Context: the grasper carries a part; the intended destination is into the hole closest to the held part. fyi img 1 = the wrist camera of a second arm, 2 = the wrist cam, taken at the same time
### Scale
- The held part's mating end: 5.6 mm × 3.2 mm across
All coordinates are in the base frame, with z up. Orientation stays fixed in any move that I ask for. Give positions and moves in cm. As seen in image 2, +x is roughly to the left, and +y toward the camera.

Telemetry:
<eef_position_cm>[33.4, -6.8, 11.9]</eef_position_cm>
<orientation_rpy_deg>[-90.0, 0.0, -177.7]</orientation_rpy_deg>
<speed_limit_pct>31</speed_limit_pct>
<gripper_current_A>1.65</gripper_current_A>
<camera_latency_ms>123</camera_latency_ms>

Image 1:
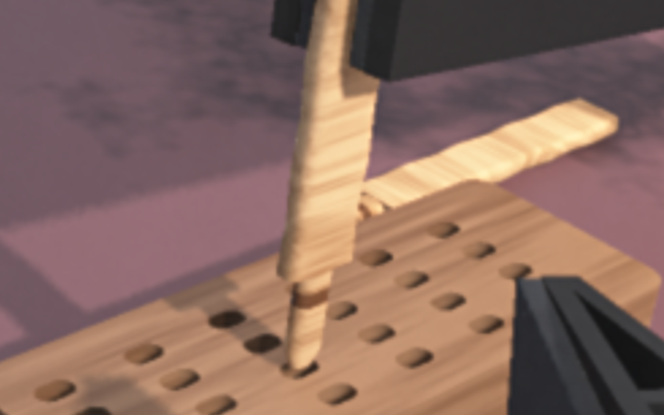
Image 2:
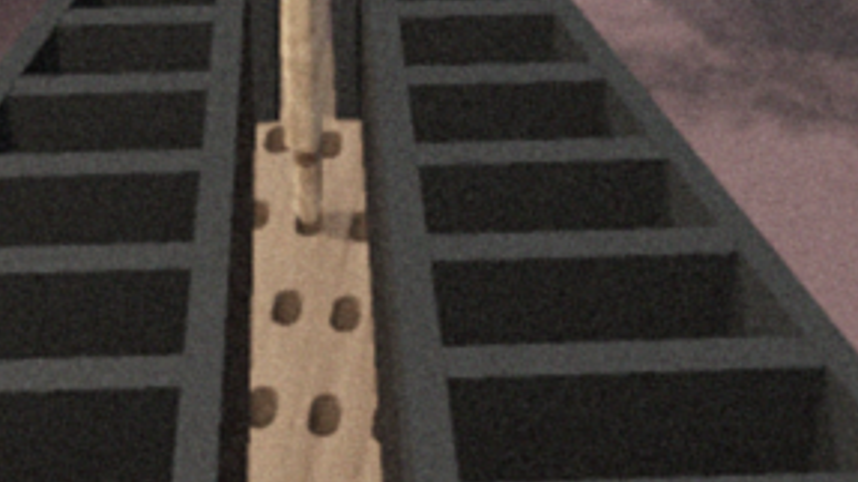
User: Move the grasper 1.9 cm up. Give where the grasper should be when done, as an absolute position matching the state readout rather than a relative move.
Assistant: [33.4, -6.8, 13.8]
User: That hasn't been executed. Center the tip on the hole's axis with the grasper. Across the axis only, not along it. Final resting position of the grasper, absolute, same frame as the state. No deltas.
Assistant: [33.4, -6.8, 11.9]
